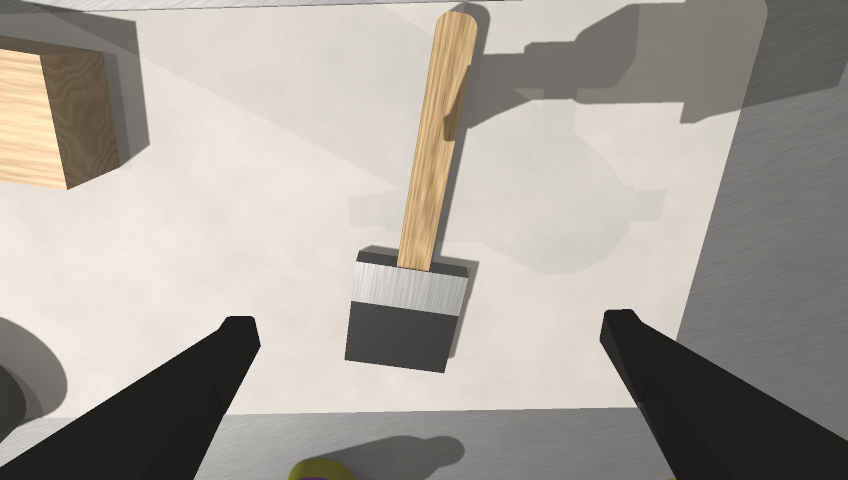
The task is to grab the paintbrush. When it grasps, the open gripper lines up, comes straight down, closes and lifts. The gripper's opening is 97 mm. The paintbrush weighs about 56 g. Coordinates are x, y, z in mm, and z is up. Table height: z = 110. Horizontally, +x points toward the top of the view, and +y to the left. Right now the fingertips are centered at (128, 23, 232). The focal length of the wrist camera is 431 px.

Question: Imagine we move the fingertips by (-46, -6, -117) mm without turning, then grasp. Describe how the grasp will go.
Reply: It's held firmly, and lifts cleanly.

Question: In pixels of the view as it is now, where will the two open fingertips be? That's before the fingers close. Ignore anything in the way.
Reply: (352, 271) and (521, 267)

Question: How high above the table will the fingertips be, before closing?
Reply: 5 mm

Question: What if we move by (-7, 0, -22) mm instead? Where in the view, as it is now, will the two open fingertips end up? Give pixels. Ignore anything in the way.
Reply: (284, 308) and (573, 303)

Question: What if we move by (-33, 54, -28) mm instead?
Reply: (155, 356) and (412, 352)

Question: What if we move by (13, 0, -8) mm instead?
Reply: (260, 276) and (598, 269)

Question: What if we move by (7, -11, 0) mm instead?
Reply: (292, 311) and (643, 305)
